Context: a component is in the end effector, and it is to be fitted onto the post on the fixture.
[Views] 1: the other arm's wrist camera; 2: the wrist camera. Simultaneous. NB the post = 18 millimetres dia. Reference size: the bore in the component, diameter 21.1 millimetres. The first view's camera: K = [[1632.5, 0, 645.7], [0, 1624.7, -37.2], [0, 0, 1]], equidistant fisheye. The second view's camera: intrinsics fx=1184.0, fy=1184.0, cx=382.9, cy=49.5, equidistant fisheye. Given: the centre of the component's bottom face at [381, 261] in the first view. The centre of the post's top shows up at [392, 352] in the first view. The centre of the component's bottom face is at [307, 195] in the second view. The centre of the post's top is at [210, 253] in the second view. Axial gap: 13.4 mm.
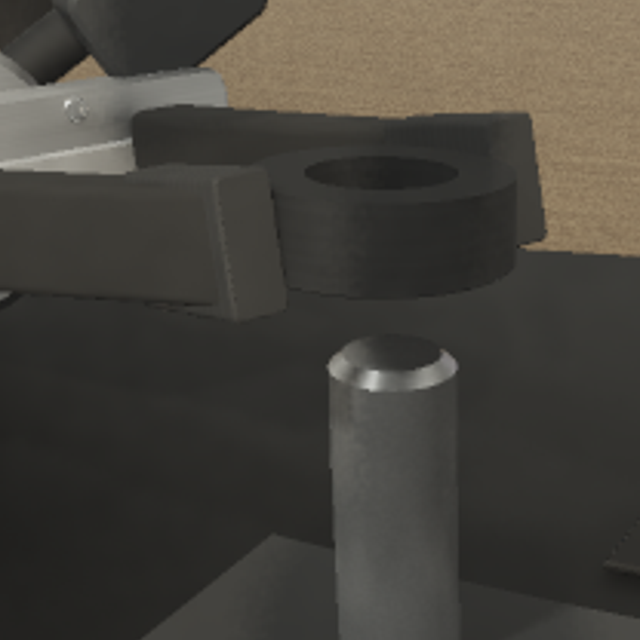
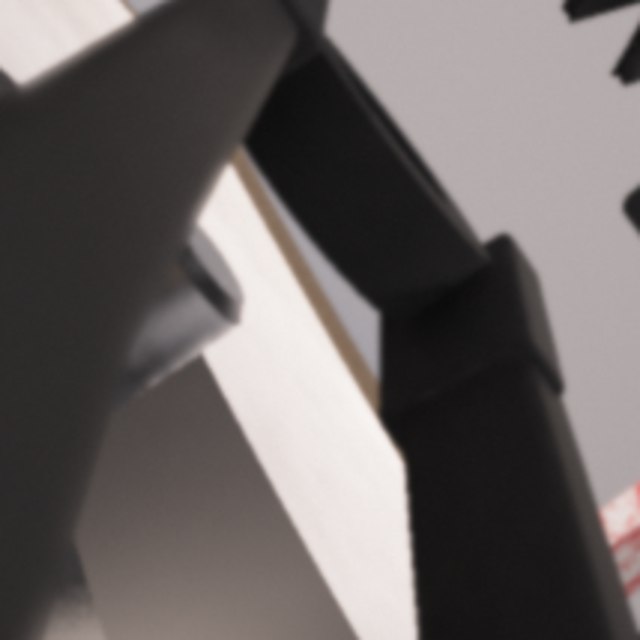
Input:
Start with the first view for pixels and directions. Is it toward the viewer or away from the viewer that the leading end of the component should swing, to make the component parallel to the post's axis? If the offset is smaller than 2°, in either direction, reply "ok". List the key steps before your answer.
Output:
If it were straight, the component would be seen about 71° from end-on
It's seen about 74° from end-on
Its tail end leans 74 - 71 = 3° away from the viewer, so its leading end points toward the viewer
=> Away
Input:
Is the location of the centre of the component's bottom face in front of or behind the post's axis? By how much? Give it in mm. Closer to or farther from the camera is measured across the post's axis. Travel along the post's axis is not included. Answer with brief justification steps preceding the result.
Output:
The first view: leading end at [381, 261], post at [392, 352]
The second view: leading end at [307, 195], post at [210, 253]
Let g be the gap along the axis, d the offset away from the first view's camera, and s the offset to the right in the first view
s ≈ -1.3 mm
In the first view it looks 12.6 mm out along the axis: 0.93 g + 0.38 d = 12.6
In the second view it looks 13.1 mm out along the axis: 0.98 g - 0.17 d + 0.06 s = 13.1
Solving: g = 13.5 mm, d = 0.2 mm
=> Behind, 0.2 mm
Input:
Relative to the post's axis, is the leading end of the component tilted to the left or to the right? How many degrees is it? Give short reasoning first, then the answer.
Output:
Leading end at [381, 261]
10 mm back along its center line: [381, 190]
If it were straight, that would be at [381, 191]
The difference has a component of 0.4 px to the right
At about 7.38 px/mm, that's 0.4 / 7.38 = 0.1 mm
Its tail end leans asin(0.1 / 10) = 1° that way, so its leading end points to the left
=> Left, 1°
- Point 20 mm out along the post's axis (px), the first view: [390, 216]
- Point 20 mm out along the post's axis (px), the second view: [348, 155]
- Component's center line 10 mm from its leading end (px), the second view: [376, 144]
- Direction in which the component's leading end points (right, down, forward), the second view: [-0.80, 0.60, 0.02]
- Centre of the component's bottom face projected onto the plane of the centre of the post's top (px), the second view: [214, 261]
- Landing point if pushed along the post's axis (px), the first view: [383, 351]
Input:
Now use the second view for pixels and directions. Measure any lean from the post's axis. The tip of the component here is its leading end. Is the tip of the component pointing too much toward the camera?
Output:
No
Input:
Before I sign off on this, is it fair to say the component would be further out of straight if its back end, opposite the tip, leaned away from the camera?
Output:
No
